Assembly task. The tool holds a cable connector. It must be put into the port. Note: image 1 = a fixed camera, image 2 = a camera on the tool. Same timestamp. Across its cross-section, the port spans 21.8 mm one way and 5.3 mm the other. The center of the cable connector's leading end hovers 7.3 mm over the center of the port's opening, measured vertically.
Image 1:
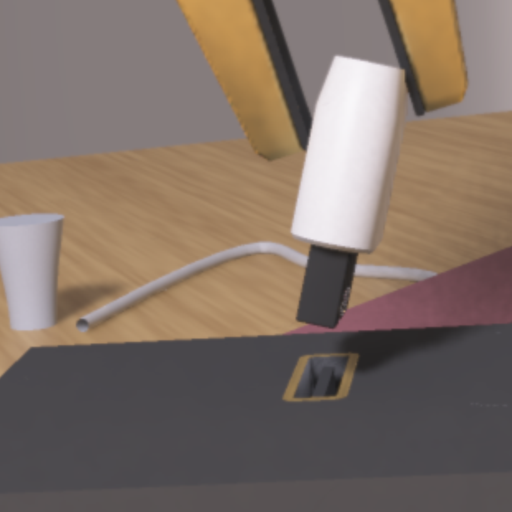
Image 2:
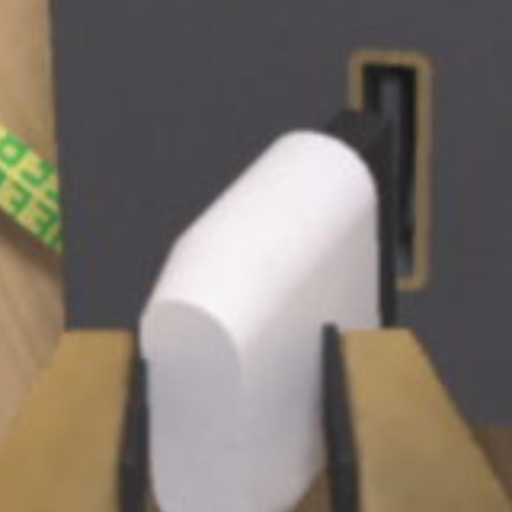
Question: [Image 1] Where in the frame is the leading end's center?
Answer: (322, 315)
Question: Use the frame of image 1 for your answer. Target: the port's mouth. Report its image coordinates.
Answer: (322, 376)
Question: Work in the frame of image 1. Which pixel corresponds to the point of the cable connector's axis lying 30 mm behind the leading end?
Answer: (370, 77)
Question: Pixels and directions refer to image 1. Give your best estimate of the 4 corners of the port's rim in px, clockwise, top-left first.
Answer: (309, 357), (350, 355), (336, 396), (292, 398)
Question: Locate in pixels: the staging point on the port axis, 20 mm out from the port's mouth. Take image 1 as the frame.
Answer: (311, 215)
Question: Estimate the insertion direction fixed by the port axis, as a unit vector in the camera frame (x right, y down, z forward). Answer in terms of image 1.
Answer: [0.07, 1.00, 0.05]
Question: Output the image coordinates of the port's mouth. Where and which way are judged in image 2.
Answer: (388, 172)
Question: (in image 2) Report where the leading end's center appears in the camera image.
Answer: (371, 215)
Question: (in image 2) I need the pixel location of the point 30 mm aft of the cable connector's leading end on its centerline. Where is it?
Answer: (206, 413)
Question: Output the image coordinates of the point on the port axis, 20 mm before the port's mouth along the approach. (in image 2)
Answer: (350, 275)
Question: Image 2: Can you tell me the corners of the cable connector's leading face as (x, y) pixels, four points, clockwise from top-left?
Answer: (343, 105), (394, 115), (397, 321), (349, 308)
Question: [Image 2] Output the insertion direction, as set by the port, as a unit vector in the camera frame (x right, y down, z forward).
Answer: [0.23, -0.29, 0.93]
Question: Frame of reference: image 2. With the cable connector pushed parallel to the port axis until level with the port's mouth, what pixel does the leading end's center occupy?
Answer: (384, 180)
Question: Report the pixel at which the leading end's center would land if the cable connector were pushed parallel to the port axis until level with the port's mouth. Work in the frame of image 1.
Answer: (326, 374)
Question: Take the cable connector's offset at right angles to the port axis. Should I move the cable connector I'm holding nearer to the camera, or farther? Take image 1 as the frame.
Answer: I should move it nearer.
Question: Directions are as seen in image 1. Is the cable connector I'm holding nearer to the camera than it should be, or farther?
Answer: It's farther than it should be.
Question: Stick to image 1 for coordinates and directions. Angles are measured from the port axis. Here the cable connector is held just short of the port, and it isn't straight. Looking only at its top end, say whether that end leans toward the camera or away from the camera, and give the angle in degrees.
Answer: Away from the camera, 4.3°
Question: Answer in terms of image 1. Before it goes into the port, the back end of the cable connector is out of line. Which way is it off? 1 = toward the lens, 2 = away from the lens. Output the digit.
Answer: 2
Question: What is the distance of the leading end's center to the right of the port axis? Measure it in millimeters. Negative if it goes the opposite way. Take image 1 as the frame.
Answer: 0.5
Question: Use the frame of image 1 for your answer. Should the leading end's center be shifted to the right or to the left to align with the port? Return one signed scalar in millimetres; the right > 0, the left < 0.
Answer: -0.5
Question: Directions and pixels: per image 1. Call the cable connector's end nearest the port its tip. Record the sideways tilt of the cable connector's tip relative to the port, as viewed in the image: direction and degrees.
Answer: Left, 15.4°
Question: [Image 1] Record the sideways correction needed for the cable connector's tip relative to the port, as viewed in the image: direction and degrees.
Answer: Right, 15.4°
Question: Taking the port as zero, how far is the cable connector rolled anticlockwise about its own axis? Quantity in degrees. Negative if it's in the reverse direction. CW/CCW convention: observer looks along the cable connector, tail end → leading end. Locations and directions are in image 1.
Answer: 0.0
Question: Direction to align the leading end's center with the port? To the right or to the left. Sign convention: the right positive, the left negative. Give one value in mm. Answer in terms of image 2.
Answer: 0.1
